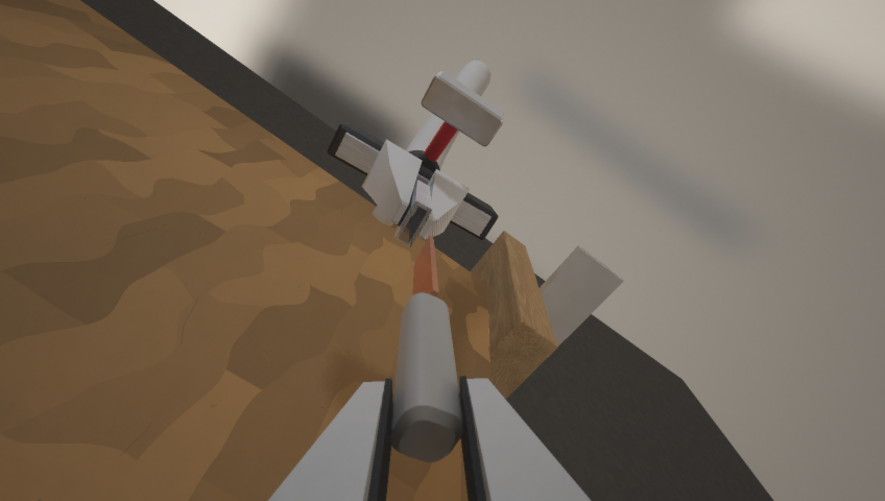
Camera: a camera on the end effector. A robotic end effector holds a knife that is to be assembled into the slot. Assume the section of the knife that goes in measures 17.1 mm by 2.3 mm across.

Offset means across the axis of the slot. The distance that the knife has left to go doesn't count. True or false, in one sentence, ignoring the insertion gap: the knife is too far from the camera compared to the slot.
True, it is too far from the camera.

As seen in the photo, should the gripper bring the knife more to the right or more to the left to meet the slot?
It should bring it more to the left.

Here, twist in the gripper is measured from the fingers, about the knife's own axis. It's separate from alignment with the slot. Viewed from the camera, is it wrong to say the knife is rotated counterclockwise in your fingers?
Yes
